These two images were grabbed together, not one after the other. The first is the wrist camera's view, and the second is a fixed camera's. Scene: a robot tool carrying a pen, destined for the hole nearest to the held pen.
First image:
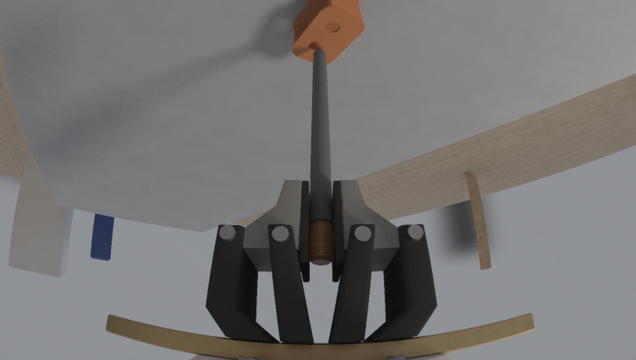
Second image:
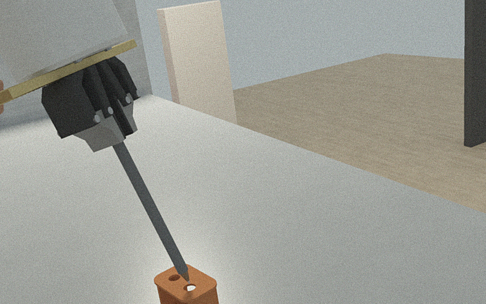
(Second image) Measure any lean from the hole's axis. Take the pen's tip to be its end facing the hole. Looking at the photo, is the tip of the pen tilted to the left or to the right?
To the right.

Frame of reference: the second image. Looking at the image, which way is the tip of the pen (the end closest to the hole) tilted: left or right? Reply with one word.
right

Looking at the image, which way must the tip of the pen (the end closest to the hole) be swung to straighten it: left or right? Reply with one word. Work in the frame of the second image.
left

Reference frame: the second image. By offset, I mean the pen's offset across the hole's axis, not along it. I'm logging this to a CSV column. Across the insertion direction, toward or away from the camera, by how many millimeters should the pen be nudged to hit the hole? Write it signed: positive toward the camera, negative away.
2.6

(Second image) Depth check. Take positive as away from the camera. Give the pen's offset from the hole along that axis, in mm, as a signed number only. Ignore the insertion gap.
+2.6

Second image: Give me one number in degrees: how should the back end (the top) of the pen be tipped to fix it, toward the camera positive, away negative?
+5.5°

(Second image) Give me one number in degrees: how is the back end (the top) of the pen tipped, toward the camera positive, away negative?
-5.5°
